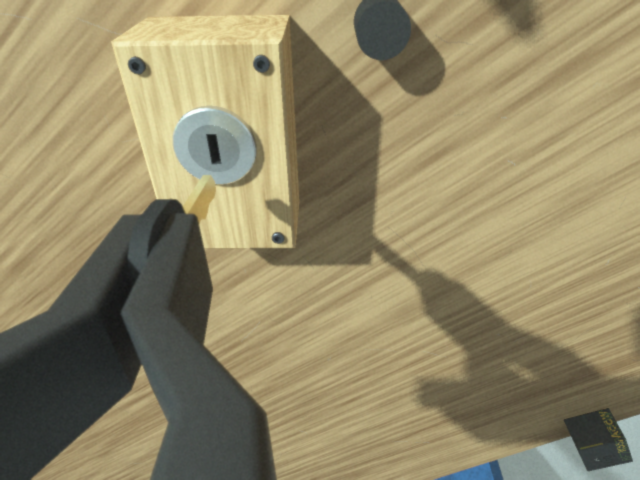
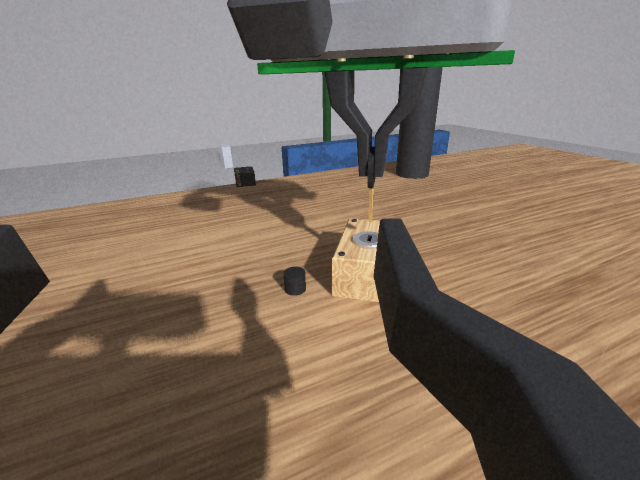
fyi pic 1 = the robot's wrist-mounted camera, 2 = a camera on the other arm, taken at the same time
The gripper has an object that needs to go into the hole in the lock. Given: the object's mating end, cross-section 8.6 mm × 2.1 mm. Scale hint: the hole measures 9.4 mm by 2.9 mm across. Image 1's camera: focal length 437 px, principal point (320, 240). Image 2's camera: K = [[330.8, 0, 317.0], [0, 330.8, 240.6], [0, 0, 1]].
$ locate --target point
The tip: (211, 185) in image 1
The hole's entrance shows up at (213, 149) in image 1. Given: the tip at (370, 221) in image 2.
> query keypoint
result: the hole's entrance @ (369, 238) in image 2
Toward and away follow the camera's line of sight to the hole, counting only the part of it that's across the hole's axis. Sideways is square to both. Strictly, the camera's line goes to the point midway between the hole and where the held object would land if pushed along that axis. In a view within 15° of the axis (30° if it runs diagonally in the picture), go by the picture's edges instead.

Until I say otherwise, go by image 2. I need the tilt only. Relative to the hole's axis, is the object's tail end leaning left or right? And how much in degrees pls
Left, 1°

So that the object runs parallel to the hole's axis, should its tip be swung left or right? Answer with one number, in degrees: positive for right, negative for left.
-1

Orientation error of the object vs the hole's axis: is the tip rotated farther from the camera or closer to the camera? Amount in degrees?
Farther, 8°

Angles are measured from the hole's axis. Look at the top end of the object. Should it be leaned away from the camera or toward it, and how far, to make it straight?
Away from the camera, 8 degrees

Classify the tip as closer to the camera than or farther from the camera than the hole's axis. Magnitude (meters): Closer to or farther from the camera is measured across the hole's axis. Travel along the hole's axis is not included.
Farther, 0.0059 m
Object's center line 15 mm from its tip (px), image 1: (198, 209)
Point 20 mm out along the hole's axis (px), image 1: (197, 185)
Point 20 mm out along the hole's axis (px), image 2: (370, 211)
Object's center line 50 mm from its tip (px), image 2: (372, 152)
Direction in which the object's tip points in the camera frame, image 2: [0.06, 0.82, 0.57]
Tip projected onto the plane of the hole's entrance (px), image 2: (369, 234)
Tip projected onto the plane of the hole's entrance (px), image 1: (218, 167)
